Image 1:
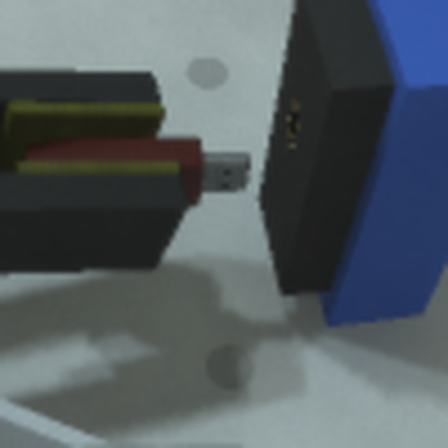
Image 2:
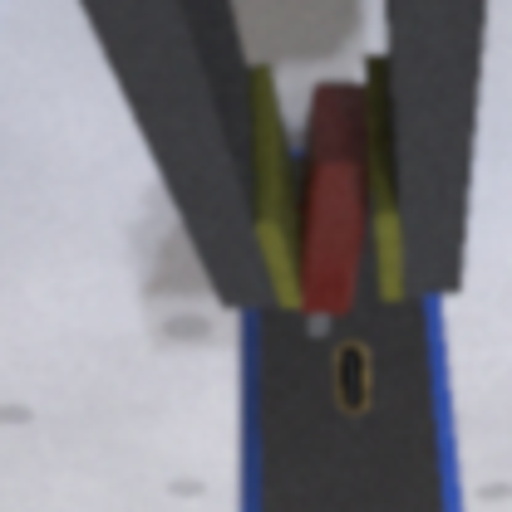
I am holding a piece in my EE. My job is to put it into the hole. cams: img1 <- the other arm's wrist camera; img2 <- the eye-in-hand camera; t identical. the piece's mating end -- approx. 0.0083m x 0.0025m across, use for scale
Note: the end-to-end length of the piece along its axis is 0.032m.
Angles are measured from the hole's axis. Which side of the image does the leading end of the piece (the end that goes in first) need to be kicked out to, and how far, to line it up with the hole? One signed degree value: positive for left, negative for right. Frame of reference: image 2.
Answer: -6°
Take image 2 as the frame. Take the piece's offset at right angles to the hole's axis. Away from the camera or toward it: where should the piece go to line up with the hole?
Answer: Toward it
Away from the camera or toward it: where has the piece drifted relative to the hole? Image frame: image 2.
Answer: Away from it
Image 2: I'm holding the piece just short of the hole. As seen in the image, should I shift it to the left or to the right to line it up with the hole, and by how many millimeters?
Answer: To the right, 3.8 mm
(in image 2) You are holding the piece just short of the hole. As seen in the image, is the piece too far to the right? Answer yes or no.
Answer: No
